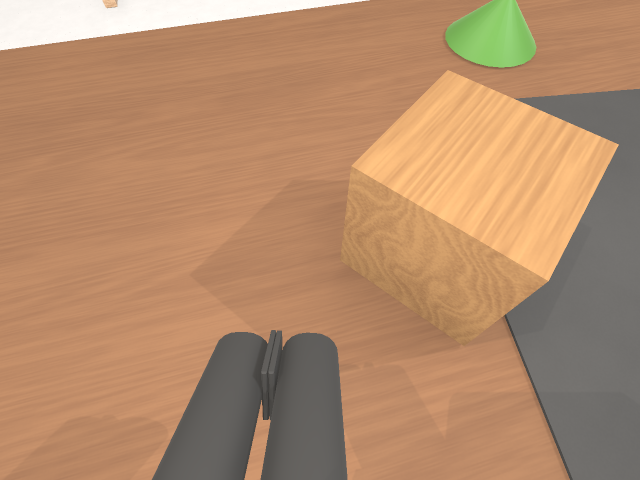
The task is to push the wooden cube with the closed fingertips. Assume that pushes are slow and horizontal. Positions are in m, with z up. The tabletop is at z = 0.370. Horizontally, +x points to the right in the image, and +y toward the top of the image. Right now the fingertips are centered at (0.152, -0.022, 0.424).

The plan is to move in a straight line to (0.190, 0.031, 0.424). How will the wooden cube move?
It slides, and turns clockwise by about 10° (seen from above).

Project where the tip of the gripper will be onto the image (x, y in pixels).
(404, 183)

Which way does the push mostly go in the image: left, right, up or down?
up

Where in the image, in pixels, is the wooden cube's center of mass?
(456, 212)

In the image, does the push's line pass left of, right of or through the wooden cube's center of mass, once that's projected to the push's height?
Left of it

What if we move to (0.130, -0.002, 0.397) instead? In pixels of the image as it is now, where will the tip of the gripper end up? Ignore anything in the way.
(222, 310)

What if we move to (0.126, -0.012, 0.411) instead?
(193, 328)

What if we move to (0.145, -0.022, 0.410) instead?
(258, 363)

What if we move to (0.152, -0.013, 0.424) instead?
(279, 314)

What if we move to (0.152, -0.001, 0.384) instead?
(290, 321)

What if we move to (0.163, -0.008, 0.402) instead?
(320, 324)

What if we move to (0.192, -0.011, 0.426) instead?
(436, 304)
